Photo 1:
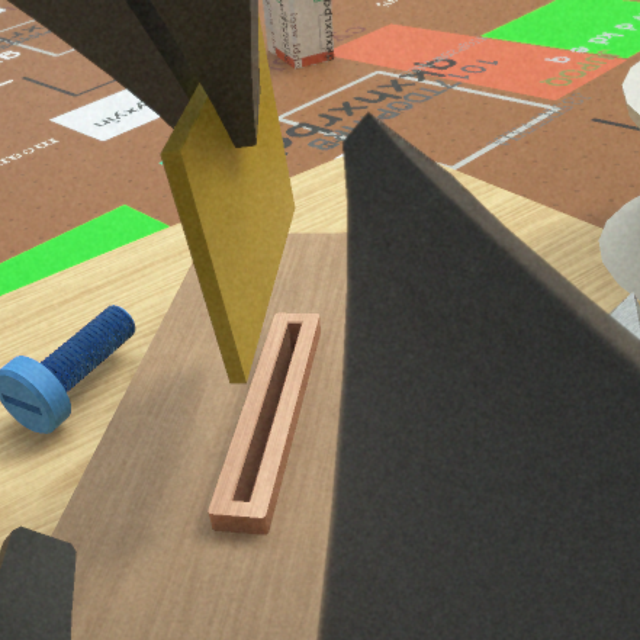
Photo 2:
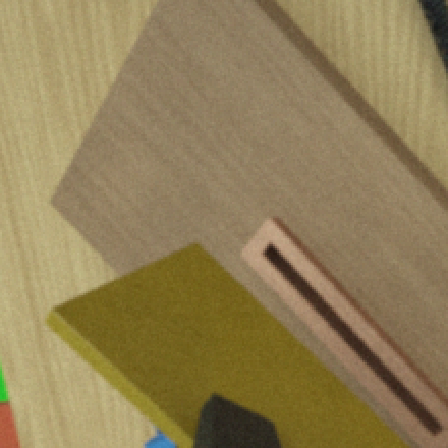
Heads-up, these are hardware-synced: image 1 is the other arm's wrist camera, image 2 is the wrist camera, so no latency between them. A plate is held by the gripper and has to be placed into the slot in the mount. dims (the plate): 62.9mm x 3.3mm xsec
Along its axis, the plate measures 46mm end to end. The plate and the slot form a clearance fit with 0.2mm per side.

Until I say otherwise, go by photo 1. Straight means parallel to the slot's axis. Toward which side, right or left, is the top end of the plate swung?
left
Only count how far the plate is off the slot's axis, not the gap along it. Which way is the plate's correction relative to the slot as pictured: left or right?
Left
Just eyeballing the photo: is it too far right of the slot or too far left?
It's too far right.
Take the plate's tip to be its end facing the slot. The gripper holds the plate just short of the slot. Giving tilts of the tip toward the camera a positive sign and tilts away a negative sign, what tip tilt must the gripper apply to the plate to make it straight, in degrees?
+2°
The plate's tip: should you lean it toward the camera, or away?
toward
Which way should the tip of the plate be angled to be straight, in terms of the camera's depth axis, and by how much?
Toward the camera, 2°
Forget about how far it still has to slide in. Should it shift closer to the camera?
Yes
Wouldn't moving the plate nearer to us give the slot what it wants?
Yes
